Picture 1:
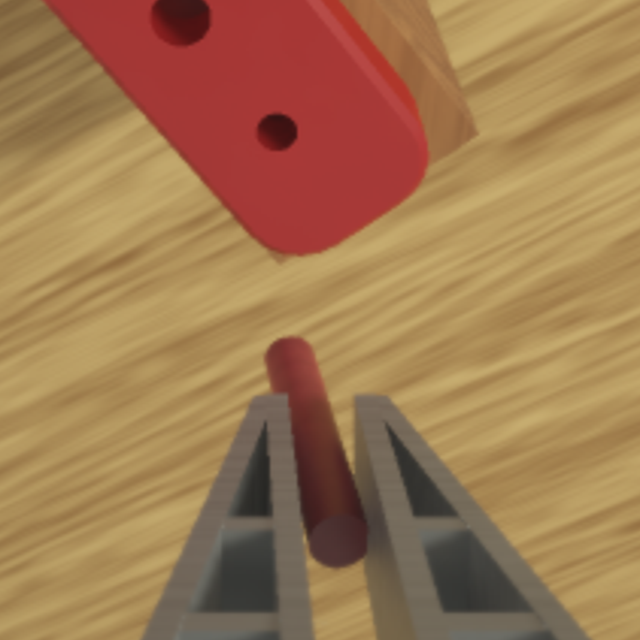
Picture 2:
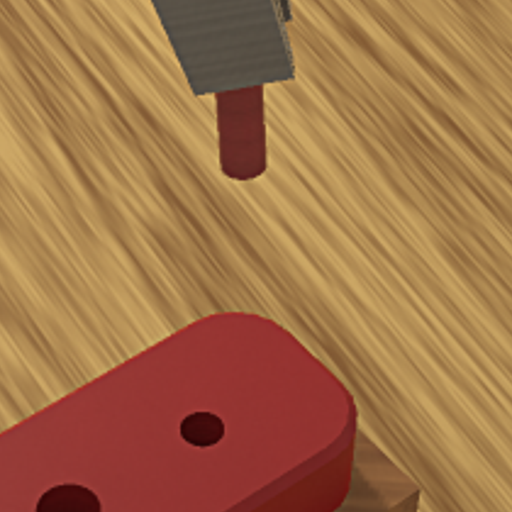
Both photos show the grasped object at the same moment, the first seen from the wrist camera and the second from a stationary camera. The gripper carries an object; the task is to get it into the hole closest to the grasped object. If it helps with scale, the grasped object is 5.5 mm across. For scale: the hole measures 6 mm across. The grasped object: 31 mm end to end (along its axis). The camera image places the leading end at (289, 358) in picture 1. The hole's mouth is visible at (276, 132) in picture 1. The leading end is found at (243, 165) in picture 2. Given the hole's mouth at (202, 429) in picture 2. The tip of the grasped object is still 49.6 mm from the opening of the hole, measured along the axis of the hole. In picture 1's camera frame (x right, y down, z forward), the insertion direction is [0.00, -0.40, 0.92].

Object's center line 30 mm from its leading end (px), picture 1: (337, 533)
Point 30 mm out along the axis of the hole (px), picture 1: (283, 237)
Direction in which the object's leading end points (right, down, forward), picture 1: [-0.10, -0.32, 0.94]
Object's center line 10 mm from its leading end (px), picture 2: (239, 97)
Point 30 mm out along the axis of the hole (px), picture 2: (207, 277)
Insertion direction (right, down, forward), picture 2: [-0.08, 0.65, 0.75]
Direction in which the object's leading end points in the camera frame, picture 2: [0.01, 0.73, 0.69]
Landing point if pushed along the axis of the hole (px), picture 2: (230, 428)
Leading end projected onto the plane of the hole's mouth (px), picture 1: (277, 156)

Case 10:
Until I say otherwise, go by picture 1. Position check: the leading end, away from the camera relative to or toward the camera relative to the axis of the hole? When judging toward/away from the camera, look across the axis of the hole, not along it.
Away

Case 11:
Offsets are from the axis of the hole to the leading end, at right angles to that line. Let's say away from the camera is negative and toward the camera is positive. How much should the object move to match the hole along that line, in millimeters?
+4 mm

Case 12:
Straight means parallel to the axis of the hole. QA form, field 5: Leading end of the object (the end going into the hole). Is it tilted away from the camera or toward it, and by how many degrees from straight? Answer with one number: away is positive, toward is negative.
4°

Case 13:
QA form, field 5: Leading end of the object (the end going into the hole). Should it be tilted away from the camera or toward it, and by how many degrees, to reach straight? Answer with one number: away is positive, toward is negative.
-4°

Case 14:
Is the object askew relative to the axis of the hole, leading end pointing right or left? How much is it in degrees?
Left, 6 degrees

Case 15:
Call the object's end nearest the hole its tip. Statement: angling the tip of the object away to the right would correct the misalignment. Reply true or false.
true

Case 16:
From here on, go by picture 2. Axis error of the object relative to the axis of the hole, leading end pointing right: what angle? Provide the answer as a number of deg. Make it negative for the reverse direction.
5
